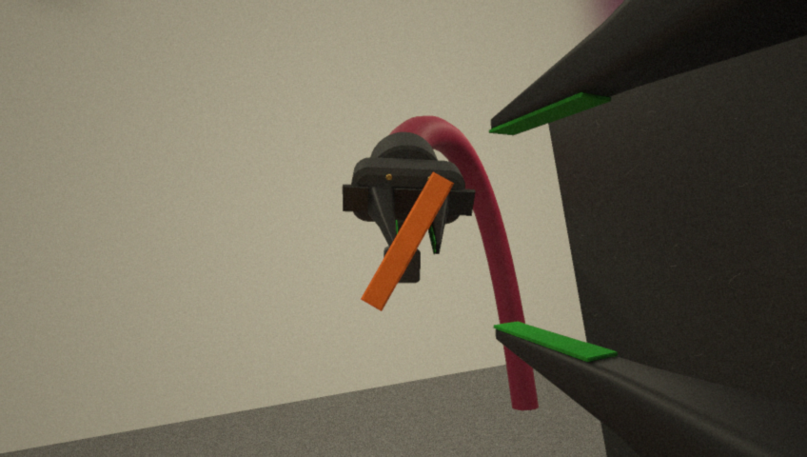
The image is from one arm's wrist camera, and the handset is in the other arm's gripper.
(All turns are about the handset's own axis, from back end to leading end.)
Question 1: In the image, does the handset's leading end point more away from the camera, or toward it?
toward
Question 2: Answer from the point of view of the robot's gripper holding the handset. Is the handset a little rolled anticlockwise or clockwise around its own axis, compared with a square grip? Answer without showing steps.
anticlockwise
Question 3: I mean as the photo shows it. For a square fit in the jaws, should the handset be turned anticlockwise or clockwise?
anticlockwise
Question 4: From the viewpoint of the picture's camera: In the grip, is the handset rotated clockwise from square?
yes
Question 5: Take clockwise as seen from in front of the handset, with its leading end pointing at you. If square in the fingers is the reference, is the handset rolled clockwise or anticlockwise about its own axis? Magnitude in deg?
clockwise, 28°
